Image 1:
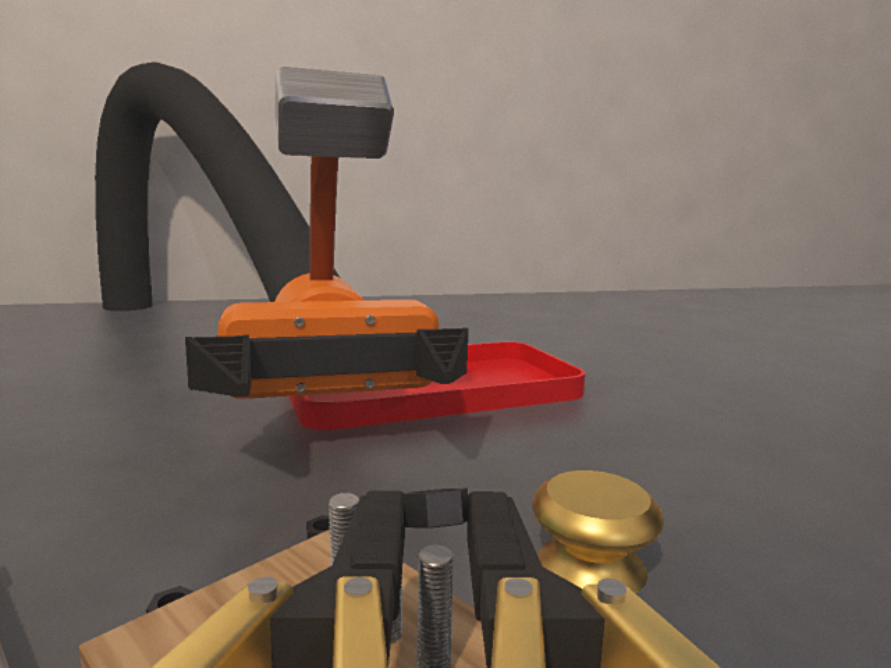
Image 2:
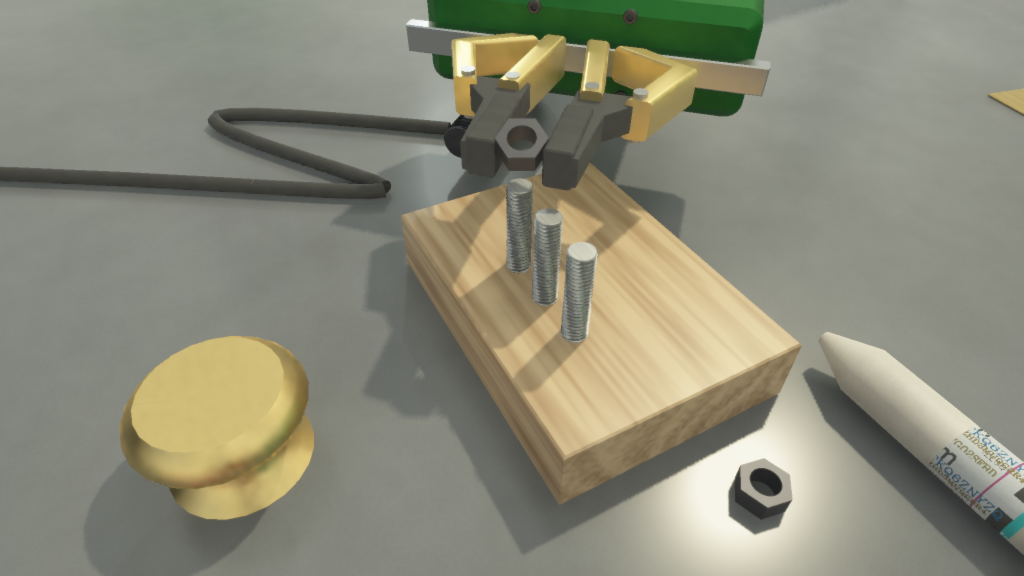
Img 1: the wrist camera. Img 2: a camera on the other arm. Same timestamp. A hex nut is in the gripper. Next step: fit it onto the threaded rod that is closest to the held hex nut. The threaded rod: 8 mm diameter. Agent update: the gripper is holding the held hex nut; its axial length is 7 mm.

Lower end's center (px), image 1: (437, 523)
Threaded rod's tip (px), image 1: (435, 554)
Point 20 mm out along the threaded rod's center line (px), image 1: (437, 471)
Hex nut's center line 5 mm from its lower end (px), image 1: (435, 499)
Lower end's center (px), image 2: (522, 152)
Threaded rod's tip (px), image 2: (519, 185)
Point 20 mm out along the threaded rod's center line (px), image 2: (520, 122)
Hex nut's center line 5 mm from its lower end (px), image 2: (521, 141)
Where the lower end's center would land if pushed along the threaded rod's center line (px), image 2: (521, 179)
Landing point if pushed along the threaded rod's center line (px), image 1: (436, 562)

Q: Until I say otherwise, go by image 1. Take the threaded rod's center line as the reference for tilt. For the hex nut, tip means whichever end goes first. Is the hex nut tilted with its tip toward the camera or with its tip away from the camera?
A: It's tilted 24.7° with its tip toward the camera.

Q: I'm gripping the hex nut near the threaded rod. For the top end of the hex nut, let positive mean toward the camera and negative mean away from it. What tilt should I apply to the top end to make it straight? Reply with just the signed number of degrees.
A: 24.7

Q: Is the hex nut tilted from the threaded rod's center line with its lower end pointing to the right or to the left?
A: Right

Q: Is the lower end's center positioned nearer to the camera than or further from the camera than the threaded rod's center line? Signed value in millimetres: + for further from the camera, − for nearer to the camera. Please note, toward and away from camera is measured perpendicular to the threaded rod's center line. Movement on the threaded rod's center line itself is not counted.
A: -3.0

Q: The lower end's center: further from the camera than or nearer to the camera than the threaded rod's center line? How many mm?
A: Nearer, 3.0 mm
